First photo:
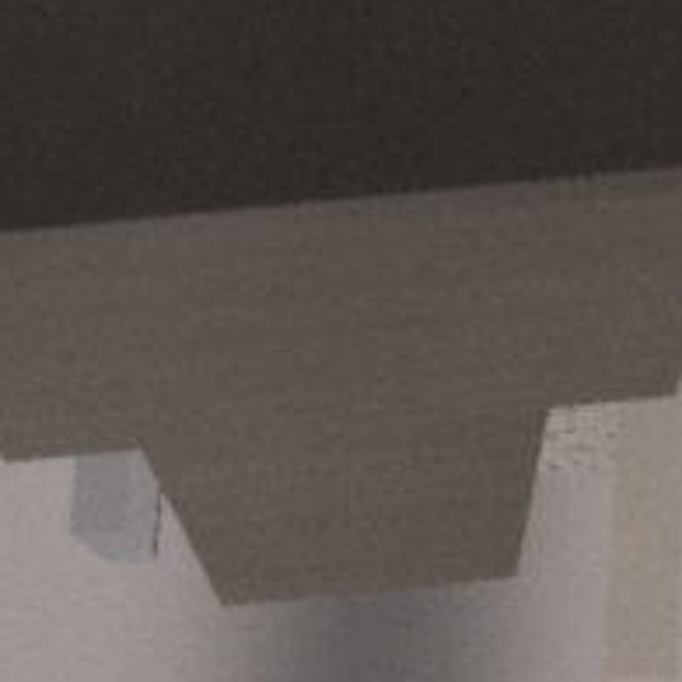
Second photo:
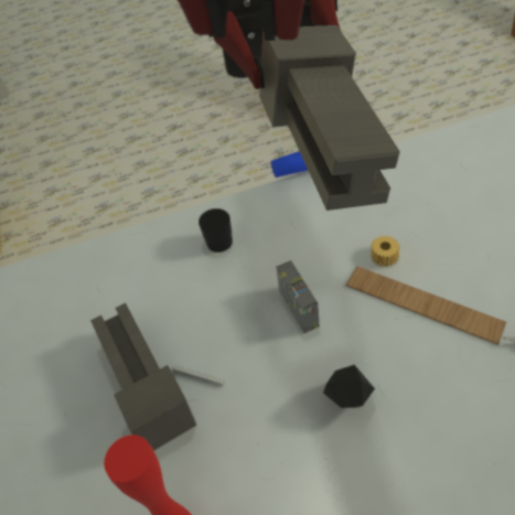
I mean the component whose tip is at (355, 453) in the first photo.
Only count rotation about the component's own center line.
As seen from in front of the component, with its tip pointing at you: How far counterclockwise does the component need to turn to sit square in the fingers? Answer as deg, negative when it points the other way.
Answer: +9.6

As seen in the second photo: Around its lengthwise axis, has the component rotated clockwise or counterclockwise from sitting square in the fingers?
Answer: Clockwise

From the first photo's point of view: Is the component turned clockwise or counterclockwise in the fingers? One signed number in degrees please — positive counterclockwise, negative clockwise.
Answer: +9.6

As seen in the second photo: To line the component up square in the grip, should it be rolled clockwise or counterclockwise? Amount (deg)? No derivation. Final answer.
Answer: 9.6° counterclockwise

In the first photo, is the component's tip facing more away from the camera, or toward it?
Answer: Away
